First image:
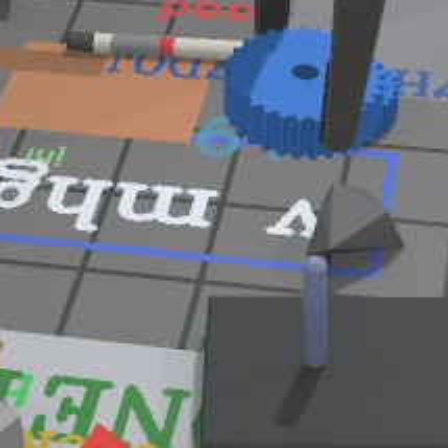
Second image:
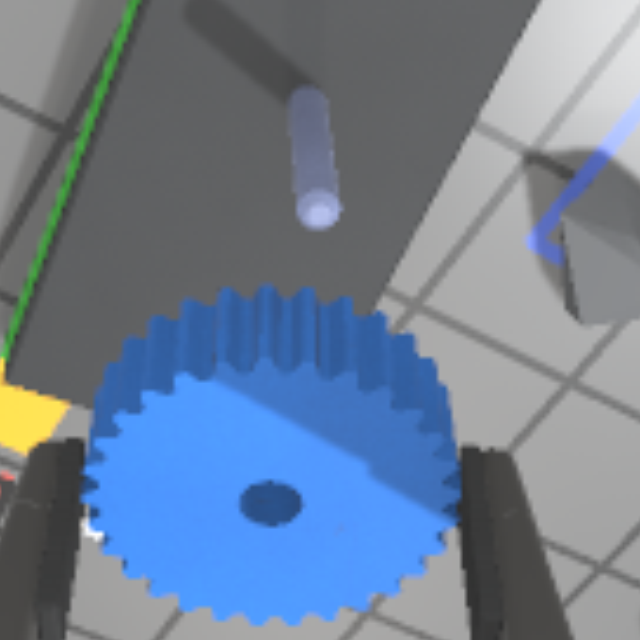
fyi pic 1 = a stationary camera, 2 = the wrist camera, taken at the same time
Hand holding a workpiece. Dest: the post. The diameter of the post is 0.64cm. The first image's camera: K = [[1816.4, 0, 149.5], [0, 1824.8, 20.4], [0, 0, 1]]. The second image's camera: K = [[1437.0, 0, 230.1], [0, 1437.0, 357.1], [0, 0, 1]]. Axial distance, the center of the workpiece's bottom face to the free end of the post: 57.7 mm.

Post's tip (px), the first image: (314, 259)
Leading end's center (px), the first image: (301, 110)
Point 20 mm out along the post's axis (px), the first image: (314, 202)
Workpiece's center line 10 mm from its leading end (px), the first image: (304, 77)
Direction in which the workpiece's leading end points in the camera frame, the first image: [-0.03, 0.82, 0.57]
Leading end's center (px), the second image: (271, 426)
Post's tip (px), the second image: (319, 214)
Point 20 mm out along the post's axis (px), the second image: (327, 289)
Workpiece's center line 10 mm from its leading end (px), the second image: (270, 491)
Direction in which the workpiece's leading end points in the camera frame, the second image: [0.03, -0.64, 0.77]
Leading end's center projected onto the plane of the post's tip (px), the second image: (260, 175)
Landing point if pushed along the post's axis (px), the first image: (304, 285)

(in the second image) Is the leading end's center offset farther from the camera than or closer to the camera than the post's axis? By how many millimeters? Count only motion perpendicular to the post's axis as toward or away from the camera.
Closer, 7.2 mm

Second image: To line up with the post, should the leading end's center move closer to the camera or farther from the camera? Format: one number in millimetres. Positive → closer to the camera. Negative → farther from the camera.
-7.2

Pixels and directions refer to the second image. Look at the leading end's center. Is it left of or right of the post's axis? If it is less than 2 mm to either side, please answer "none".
Left

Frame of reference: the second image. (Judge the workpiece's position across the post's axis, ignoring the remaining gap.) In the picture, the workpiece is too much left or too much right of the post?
Too much left

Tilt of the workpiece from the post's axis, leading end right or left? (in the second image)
Right

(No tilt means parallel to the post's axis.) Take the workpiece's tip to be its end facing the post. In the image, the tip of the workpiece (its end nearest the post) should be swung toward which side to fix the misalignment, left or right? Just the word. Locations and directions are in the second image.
left

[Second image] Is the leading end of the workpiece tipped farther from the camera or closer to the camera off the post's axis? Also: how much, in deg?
Closer, 4.3°

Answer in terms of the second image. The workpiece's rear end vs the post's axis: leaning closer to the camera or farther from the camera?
Farther
